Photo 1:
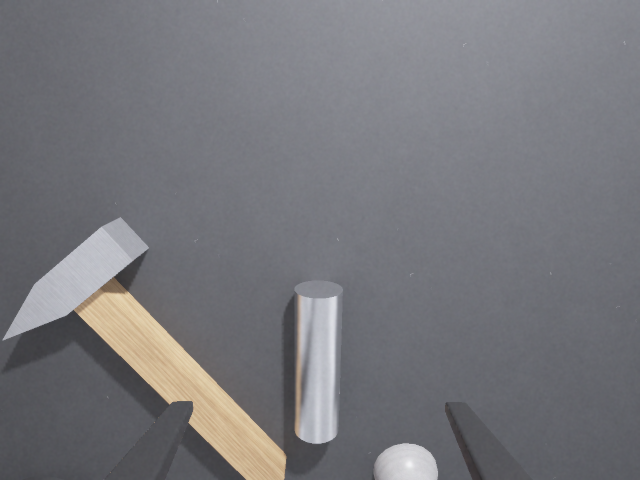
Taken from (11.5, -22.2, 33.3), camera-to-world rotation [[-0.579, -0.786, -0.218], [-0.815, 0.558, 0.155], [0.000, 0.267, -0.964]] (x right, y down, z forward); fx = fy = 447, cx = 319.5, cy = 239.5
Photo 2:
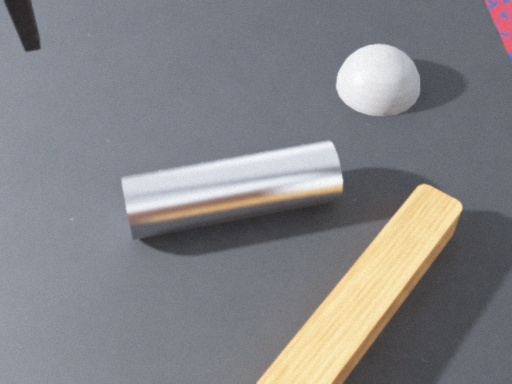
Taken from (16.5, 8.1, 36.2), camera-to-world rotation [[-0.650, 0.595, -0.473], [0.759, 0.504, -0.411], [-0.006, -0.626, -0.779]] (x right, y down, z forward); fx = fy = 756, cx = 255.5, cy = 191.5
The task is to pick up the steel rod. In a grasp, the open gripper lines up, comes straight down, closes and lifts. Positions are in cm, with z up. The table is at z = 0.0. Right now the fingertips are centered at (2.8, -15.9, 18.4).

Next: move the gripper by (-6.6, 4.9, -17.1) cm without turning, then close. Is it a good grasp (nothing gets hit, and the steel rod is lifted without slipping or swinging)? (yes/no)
yes

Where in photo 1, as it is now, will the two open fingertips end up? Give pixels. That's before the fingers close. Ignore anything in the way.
(256, 360) and (377, 361)

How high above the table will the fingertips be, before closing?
1.3 cm
